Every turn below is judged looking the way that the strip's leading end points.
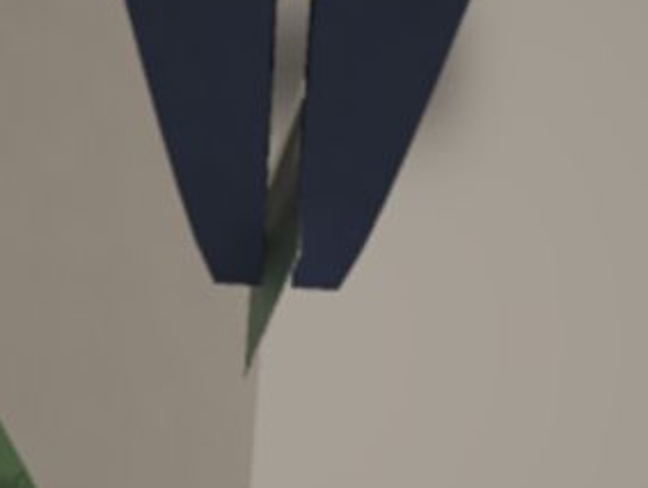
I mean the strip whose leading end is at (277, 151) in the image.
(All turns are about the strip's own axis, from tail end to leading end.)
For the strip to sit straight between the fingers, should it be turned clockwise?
no

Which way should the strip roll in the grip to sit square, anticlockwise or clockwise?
anticlockwise
